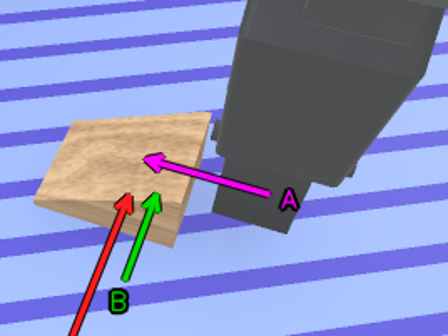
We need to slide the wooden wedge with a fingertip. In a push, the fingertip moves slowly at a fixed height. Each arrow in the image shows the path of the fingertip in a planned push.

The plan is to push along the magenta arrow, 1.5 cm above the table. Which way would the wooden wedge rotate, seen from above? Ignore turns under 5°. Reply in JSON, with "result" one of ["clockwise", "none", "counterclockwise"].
{"result": "none"}

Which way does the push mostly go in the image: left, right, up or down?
left

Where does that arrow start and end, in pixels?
From (267, 194) to (147, 159)
